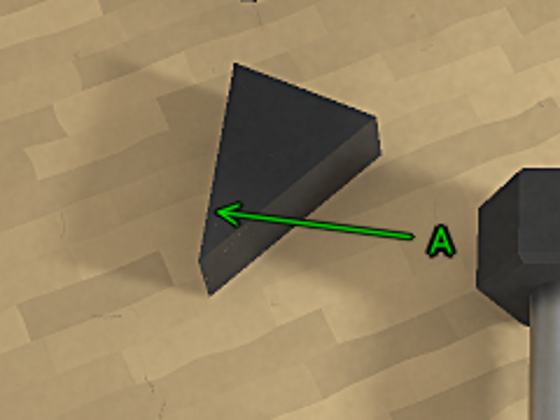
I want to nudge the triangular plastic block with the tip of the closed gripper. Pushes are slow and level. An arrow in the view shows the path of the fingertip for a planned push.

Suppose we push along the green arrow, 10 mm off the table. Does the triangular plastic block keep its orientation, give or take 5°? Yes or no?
No

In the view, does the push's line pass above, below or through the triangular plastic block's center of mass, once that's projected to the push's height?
Below it

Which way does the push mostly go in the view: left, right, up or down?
left

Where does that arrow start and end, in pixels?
From (410, 236) to (219, 212)
